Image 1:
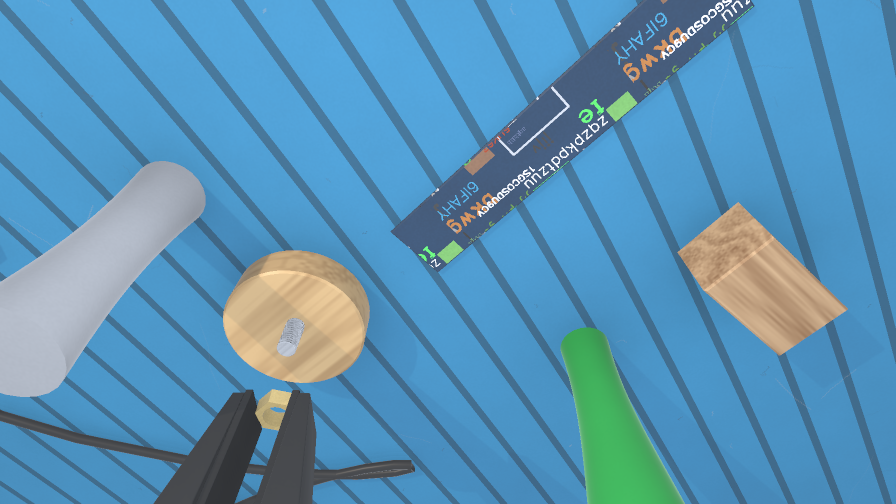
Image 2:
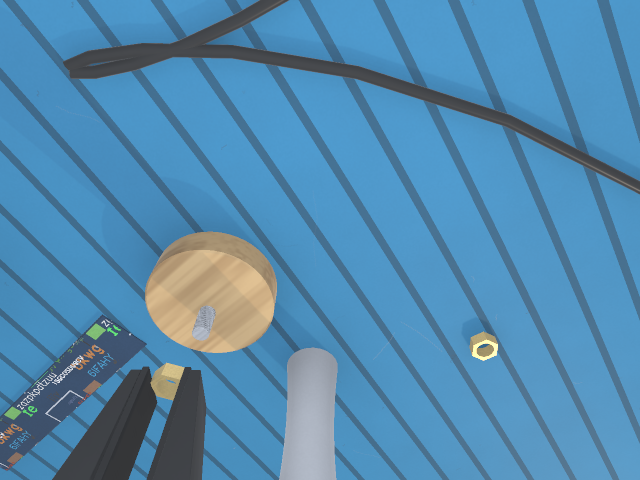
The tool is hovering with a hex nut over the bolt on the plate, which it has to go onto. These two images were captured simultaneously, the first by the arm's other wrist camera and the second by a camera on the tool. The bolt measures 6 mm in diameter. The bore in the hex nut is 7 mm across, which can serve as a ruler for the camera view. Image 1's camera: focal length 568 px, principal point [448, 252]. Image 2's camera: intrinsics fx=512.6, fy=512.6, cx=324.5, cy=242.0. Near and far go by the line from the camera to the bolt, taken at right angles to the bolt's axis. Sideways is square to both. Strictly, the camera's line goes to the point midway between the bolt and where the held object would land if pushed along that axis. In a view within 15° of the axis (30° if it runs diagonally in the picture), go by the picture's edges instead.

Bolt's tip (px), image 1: [286, 349]
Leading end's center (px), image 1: [280, 403]
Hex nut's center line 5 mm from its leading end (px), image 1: [276, 416]
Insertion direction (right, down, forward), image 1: [0.01, -0.50, 0.87]
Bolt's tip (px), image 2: [200, 334]
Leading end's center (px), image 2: [173, 375]
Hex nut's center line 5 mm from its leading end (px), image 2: [168, 387]
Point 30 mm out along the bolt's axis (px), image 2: [177, 403]
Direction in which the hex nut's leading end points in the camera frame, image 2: [0.06, -0.52, 0.85]
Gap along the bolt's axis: 21 mm
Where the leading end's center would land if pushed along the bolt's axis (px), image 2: [189, 330]
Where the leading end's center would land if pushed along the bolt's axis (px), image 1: [297, 353]
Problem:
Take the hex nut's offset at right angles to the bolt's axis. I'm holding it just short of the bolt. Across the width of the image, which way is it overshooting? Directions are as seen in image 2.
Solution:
To the left.
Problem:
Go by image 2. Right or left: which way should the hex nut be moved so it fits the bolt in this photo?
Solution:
right
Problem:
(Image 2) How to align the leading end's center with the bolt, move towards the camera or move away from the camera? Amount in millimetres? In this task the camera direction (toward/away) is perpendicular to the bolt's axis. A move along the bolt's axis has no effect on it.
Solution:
0 mm
